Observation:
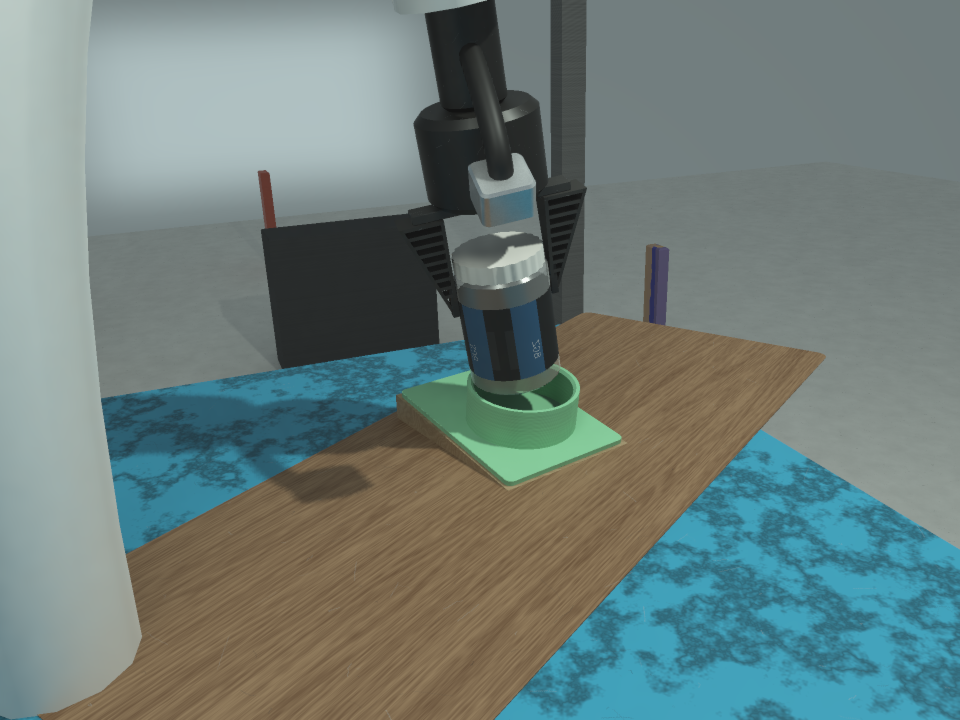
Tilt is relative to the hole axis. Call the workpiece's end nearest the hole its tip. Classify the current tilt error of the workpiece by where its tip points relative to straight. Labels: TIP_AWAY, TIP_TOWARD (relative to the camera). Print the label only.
TIP_AWAY
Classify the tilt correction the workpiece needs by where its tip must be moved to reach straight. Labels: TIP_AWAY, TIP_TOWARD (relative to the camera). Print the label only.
TIP_TOWARD
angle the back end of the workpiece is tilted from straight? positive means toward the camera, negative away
+3°
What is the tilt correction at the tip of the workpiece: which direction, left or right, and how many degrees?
Left, 11°
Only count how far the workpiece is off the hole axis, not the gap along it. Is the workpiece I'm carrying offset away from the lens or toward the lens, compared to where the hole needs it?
It's offset away from the lens.
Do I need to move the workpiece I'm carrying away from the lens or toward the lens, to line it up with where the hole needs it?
I need to move it toward the lens.
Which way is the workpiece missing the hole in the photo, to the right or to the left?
It's missing it to the left.
